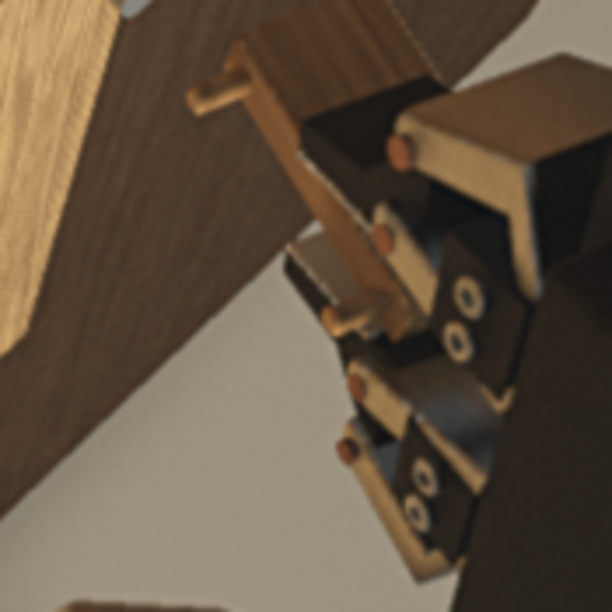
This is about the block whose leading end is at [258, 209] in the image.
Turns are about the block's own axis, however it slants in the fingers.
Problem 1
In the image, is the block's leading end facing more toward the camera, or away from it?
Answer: toward
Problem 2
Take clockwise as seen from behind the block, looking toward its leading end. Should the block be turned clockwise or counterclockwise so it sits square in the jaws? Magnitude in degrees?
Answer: 21 degrees clockwise
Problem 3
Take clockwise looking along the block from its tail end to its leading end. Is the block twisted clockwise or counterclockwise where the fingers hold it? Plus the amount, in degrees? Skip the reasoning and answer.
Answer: 21 degrees counterclockwise
